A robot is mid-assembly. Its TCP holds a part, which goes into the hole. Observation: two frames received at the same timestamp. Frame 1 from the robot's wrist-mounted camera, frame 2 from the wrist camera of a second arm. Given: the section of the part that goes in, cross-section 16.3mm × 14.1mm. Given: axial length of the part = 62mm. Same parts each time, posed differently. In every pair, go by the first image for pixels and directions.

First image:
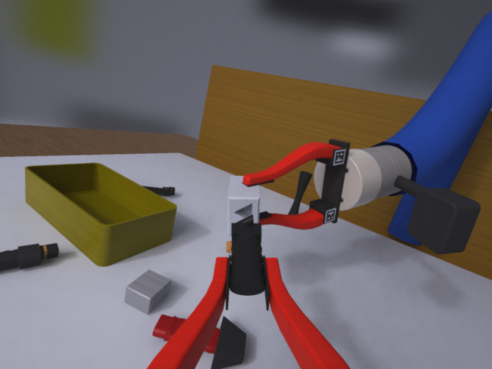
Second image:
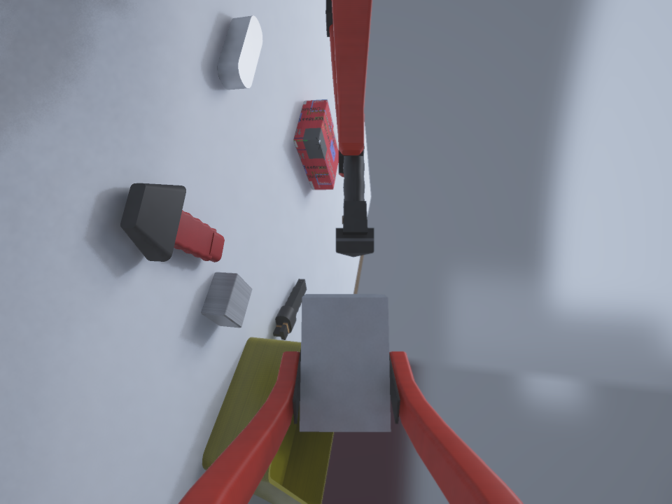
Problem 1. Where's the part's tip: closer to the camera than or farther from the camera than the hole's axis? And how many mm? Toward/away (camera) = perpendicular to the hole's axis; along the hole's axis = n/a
0.0 mm
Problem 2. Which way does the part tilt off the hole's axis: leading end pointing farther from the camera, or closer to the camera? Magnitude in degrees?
0.0°
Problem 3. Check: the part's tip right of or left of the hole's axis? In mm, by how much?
0.0 mm
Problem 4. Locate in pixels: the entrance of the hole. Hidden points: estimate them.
[245, 212]
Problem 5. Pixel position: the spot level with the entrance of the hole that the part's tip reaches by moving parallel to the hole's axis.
[245, 212]
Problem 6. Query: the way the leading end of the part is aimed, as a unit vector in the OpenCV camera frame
[-0.01, -0.36, 0.93]

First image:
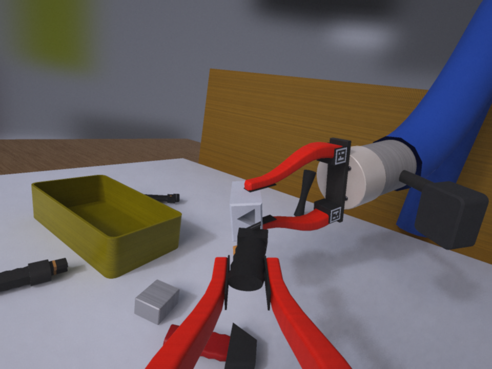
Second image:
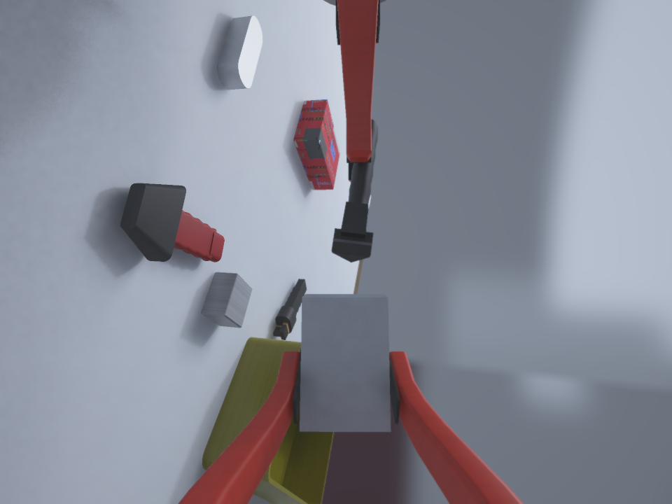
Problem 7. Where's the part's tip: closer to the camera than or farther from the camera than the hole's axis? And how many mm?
farther, 1.7 mm
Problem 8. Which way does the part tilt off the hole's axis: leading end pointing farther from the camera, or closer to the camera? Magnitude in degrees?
farther, 8.2°
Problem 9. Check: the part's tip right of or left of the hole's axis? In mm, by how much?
right, 3.3 mm
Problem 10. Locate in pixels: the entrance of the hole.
[248, 218]
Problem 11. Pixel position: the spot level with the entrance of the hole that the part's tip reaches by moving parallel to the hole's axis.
[253, 220]
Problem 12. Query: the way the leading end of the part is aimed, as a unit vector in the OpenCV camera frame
[0.10, -0.23, 0.97]

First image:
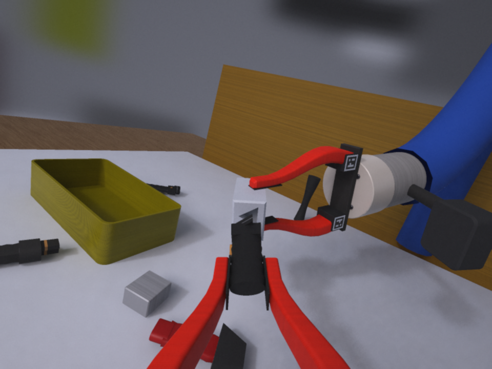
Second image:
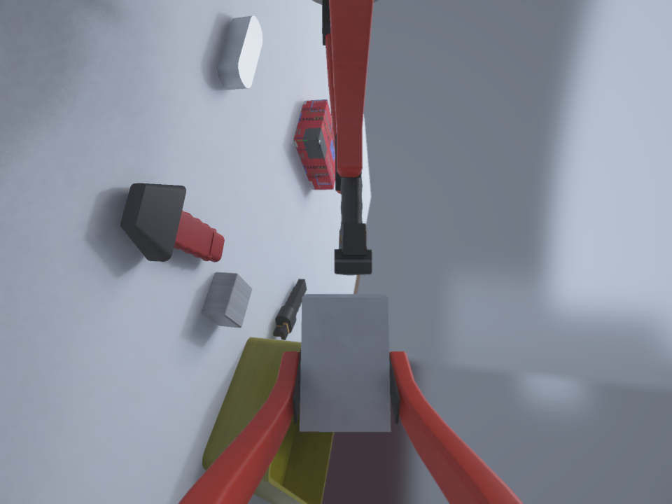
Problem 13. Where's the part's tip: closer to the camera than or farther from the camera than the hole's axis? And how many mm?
farther, 0.9 mm
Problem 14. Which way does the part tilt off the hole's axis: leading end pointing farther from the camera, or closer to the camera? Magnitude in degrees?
closer, 0.2°
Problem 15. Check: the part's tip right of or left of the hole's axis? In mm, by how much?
left, 3.5 mm
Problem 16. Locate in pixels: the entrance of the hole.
[251, 216]
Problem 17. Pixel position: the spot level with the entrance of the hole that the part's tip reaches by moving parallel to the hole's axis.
[246, 217]
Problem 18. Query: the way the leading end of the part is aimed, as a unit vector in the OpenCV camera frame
[-0.01, -0.36, 0.93]

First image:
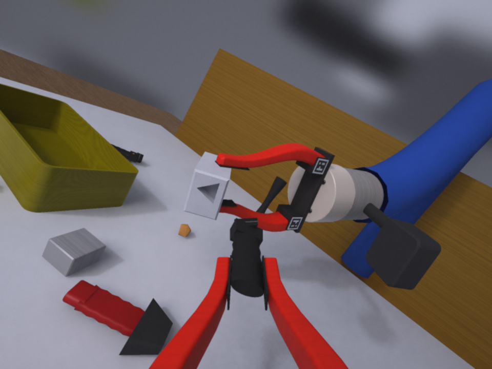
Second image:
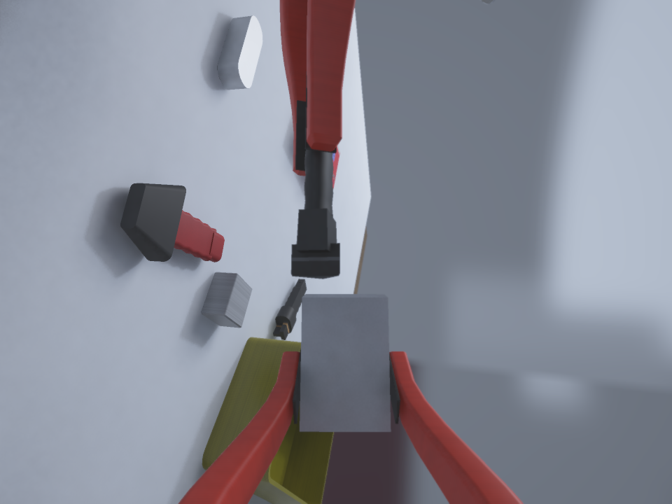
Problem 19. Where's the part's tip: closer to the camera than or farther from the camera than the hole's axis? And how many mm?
farther, 19.2 mm
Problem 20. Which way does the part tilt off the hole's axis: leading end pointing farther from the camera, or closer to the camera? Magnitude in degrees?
0.0°
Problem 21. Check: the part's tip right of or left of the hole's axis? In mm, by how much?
right, 28.4 mm
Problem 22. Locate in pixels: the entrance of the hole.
[209, 191]
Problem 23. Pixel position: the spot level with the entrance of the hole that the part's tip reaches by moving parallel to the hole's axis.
[246, 220]
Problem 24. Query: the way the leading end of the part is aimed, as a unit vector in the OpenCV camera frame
[-0.01, -0.36, 0.93]
